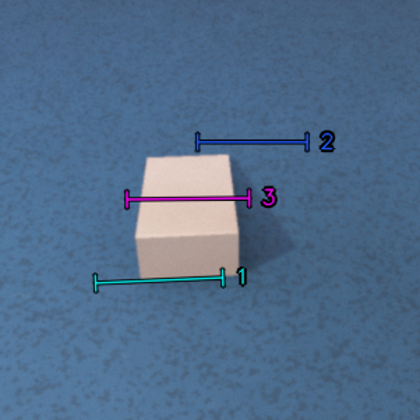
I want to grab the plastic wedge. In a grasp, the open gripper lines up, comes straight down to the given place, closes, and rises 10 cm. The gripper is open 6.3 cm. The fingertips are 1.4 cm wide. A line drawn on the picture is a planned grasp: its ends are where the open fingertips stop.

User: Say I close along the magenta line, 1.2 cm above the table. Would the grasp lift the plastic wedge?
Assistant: Yes.
